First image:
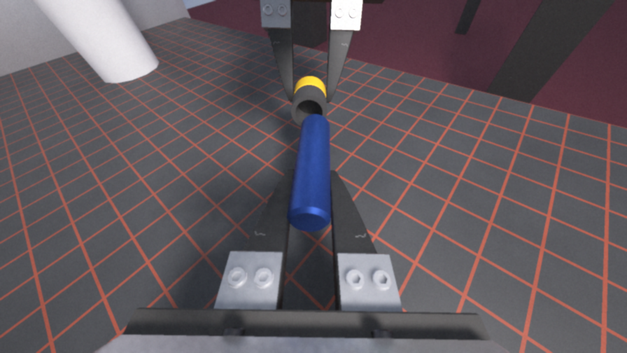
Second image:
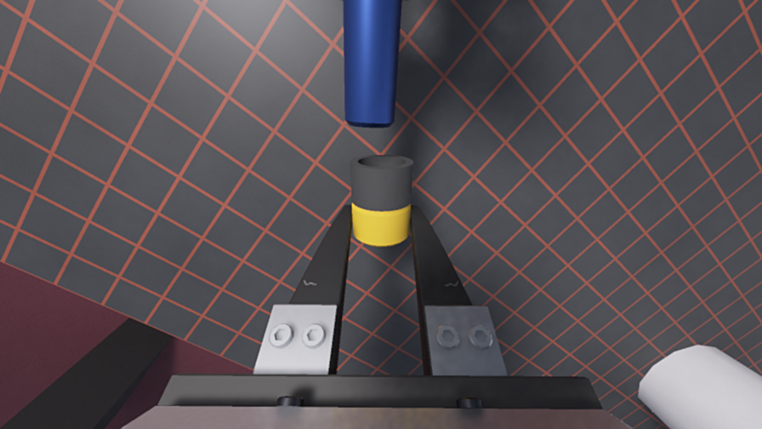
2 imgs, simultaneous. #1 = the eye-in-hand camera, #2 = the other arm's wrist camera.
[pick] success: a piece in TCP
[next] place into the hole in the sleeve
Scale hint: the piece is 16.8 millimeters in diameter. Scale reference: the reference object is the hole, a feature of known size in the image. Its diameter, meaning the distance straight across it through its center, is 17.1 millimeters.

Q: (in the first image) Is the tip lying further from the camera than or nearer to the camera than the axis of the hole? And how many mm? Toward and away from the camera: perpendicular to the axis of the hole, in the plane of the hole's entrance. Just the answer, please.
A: Further, 1.5 mm
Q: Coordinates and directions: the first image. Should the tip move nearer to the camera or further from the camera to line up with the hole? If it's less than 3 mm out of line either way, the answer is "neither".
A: neither
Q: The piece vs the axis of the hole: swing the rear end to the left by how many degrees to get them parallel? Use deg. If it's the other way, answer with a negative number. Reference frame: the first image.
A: -2
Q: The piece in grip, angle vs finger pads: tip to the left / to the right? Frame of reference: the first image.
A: Right
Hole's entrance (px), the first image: [309, 112]
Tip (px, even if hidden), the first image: [315, 125]
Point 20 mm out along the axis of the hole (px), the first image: [308, 131]
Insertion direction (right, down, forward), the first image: [0.01, -0.73, 0.68]
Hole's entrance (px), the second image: [381, 161]
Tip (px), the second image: [369, 125]
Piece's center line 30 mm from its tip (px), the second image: [372, 16]
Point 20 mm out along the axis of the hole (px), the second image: [382, 99]
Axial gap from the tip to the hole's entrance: 11.7 mm
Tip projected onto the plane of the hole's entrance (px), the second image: [370, 160]
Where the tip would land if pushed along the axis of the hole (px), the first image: [315, 115]
